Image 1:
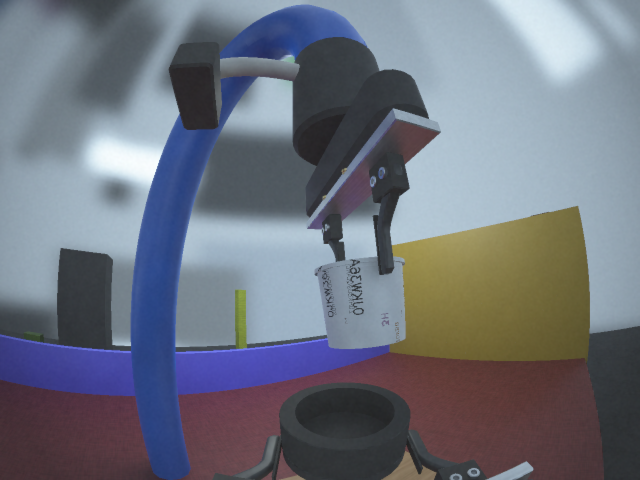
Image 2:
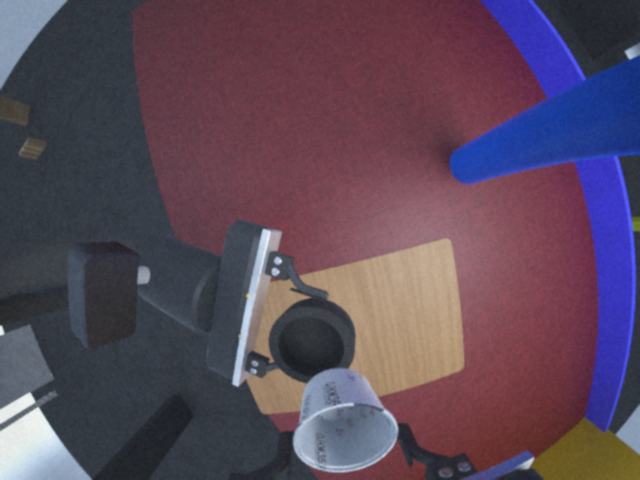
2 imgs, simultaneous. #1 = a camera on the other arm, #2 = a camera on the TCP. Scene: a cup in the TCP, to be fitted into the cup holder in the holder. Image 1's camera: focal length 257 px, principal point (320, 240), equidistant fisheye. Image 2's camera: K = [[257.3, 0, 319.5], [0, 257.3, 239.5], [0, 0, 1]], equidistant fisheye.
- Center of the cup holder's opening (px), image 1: (344, 409)
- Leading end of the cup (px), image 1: (367, 341)
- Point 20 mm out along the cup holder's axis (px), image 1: (345, 371)
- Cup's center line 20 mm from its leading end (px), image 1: (363, 304)
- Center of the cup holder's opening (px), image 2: (310, 348)
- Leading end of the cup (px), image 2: (337, 396)
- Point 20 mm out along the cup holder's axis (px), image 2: (303, 362)
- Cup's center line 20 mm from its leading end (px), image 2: (341, 416)
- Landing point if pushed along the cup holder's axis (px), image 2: (340, 375)
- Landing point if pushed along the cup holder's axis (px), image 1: (365, 384)
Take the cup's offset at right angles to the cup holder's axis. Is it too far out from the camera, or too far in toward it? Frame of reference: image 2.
Too far out from the camera, 14 mm.
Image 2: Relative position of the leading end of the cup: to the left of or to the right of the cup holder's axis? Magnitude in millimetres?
24 mm right
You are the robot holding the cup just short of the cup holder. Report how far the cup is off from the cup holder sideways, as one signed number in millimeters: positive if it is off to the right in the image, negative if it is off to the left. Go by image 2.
+24 mm
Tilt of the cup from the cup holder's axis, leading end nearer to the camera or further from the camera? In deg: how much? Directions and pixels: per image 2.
4 degrees further
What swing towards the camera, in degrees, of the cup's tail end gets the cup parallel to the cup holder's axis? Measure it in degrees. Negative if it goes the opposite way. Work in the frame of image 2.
-4
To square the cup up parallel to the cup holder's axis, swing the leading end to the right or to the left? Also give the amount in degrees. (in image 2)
11 degrees right
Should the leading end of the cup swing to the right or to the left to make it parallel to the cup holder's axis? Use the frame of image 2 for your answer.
Right
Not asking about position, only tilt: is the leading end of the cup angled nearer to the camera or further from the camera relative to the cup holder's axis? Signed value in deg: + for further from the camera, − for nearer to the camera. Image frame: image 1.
-10
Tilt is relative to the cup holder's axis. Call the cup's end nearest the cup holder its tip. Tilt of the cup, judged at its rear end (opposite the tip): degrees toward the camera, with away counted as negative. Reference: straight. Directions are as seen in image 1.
-10°
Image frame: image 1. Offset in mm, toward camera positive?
-27 mm
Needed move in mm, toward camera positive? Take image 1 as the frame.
27 mm
